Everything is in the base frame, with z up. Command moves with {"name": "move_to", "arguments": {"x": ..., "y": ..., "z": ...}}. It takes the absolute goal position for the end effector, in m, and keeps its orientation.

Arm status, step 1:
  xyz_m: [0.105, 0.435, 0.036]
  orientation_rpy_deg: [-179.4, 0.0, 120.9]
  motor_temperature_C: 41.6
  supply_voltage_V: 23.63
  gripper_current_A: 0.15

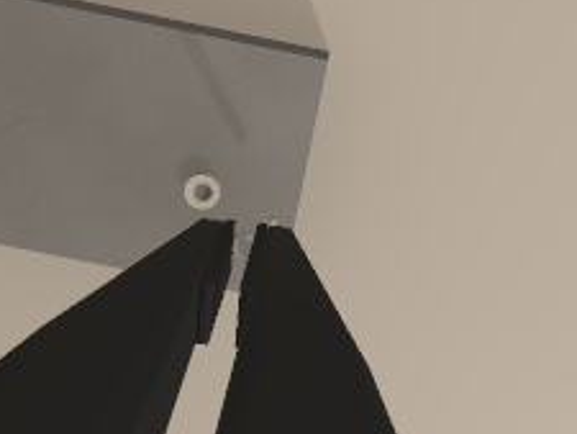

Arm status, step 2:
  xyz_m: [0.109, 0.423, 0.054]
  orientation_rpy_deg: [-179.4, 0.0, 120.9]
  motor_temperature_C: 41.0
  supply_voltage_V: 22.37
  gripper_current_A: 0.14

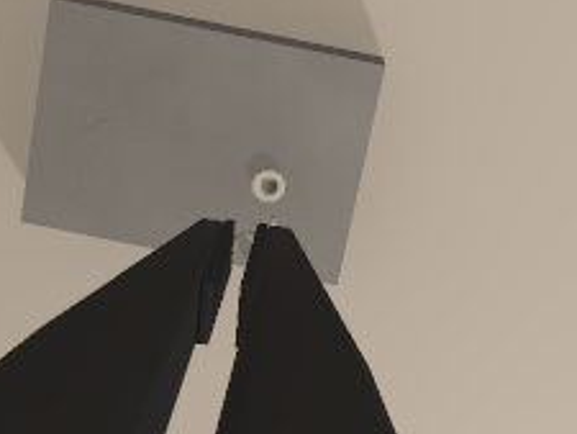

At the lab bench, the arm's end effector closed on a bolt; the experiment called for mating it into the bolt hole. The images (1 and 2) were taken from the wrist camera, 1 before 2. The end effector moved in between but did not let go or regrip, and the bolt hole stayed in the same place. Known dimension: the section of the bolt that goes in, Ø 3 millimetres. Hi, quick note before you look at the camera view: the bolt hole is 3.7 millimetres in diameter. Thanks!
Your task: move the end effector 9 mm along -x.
{"name": "move_to", "arguments": {"x": 0.100, "y": 0.423, "z": 0.054}}
